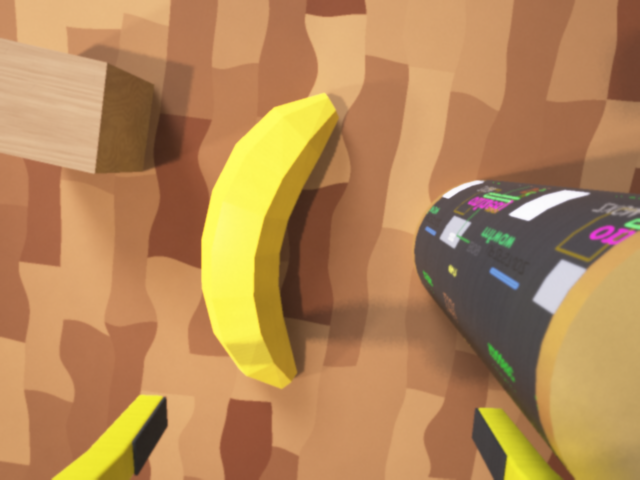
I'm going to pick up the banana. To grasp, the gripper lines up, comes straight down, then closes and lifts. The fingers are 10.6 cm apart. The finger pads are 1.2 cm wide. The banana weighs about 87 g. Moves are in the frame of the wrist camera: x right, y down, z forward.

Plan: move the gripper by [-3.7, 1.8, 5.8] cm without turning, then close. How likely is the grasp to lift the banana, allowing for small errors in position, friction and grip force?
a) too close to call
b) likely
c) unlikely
c
